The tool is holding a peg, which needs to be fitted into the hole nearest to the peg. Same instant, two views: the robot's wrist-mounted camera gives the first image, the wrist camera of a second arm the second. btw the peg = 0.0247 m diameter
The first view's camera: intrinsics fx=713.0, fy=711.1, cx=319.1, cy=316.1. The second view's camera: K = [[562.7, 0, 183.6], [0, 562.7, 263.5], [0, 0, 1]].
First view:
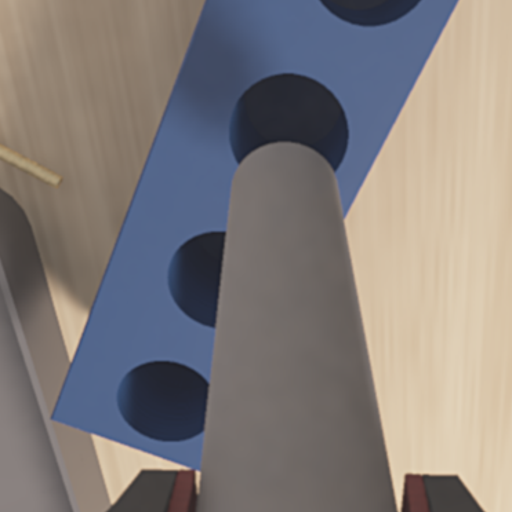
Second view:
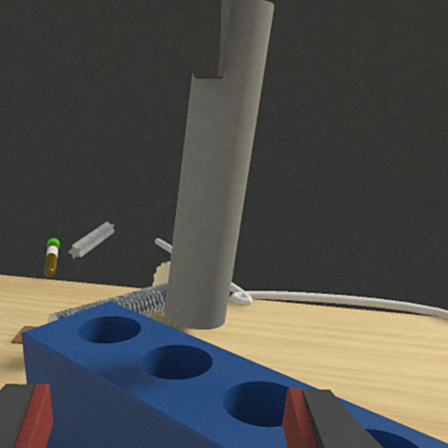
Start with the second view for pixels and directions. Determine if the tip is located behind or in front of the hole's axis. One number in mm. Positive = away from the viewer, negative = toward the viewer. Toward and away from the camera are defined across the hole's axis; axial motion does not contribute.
-3.0
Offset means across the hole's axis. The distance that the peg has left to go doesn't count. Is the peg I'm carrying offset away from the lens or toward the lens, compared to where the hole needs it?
It's offset toward the lens.
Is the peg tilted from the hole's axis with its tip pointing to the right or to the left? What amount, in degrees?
7° left
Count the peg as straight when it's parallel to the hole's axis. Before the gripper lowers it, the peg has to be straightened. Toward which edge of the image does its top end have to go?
Left
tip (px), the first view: (284, 193)
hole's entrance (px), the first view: (288, 135)
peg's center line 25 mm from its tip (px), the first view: (286, 246)
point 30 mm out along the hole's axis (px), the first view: (284, 169)
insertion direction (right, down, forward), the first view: [-0.01, -0.47, 0.88]
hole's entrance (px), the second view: (176, 361)
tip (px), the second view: (194, 316)
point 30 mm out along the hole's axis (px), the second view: (176, 294)
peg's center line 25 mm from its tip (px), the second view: (202, 257)
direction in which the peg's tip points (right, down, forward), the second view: [-0.12, 0.94, 0.31]
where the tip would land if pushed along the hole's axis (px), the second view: (194, 364)
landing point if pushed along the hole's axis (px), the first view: (287, 166)
